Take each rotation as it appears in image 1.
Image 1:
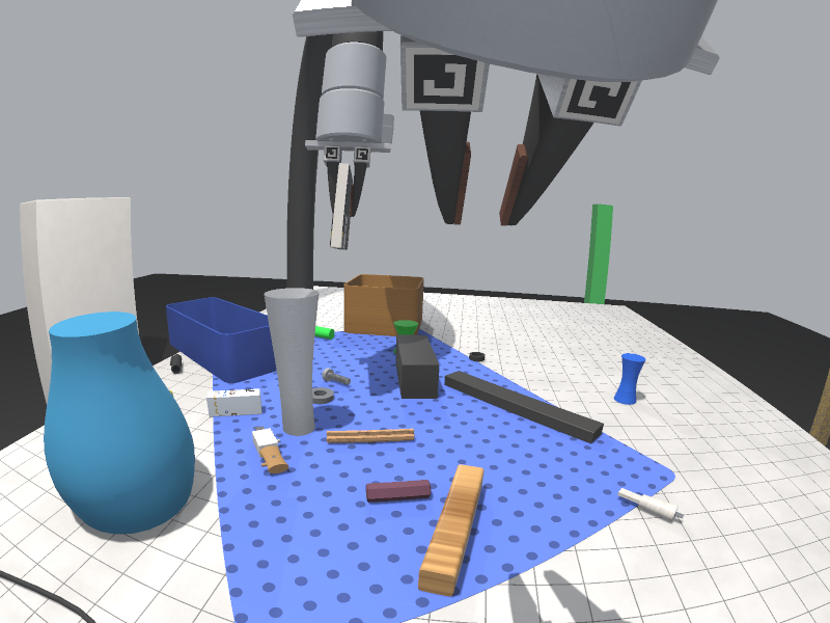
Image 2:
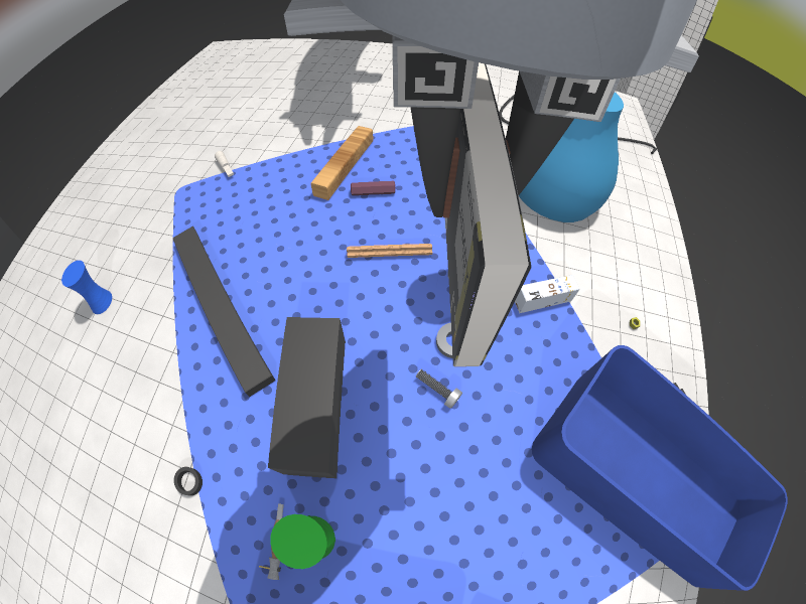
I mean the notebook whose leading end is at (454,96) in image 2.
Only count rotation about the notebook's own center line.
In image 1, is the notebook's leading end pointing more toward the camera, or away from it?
toward
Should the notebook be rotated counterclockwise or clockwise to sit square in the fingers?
counterclockwise
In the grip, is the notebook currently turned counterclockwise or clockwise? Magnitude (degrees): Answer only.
clockwise, 2°
